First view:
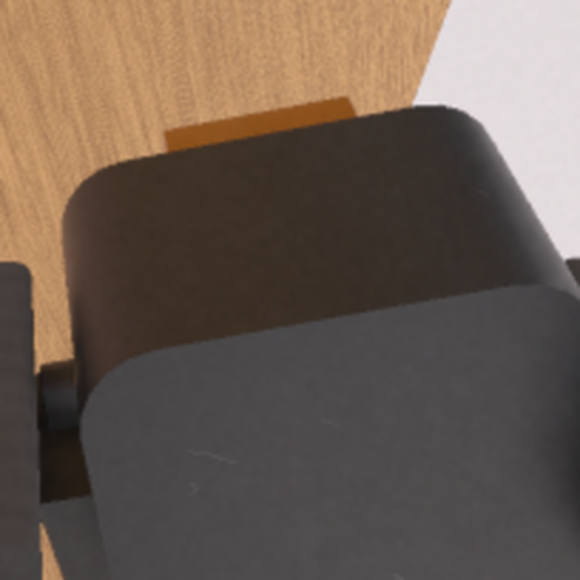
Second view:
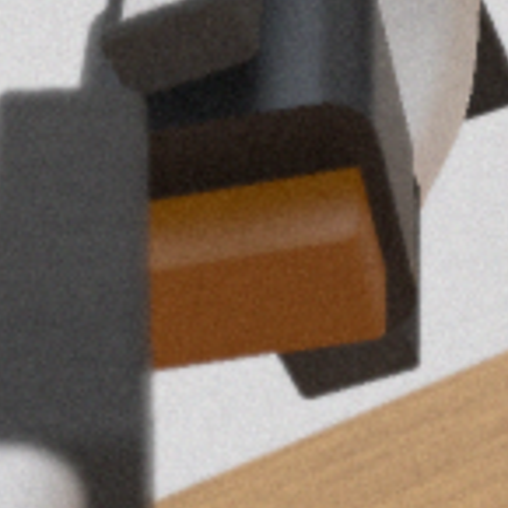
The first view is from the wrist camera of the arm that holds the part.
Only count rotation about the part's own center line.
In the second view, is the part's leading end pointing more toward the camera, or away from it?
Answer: toward
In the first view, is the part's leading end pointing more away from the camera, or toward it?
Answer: away
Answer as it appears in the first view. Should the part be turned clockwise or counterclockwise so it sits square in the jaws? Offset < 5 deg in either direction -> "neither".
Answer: clockwise
